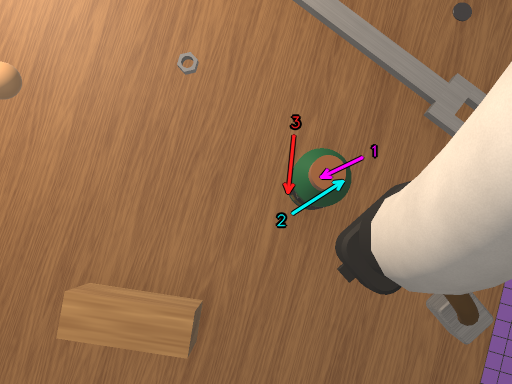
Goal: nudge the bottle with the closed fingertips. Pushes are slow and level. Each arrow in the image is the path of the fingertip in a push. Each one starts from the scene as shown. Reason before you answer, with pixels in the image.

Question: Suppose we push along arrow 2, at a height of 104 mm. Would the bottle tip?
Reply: Center of mass: (317, 180)
Path: (292, 213) to (342, 181)
The push is 104 mm up, and the edge of the base is 26 mm past the center of mass.
Tipping takes table friction over about 0.2, and most tables have more.
Answer: Yes

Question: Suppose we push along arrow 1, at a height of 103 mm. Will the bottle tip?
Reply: Center of mass: (317, 180)
Path: (362, 157) to (321, 177)
The push is 103 mm up, and the edge of the base is 26 mm past the center of mass.
Tipping takes table friction over about 0.3, and most tables have more.
Answer: Yes
